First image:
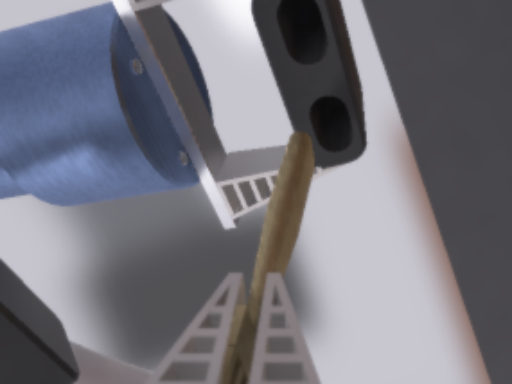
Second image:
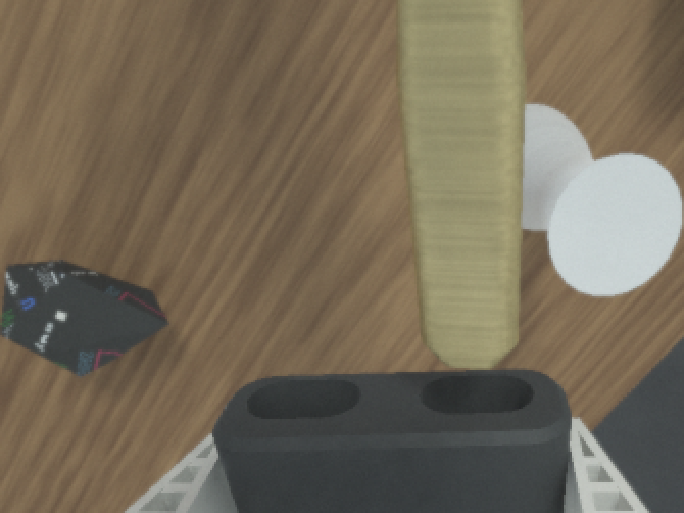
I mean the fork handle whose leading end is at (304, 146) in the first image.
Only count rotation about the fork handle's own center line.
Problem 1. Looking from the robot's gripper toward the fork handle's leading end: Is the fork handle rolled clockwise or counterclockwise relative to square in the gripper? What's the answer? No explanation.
counterclockwise
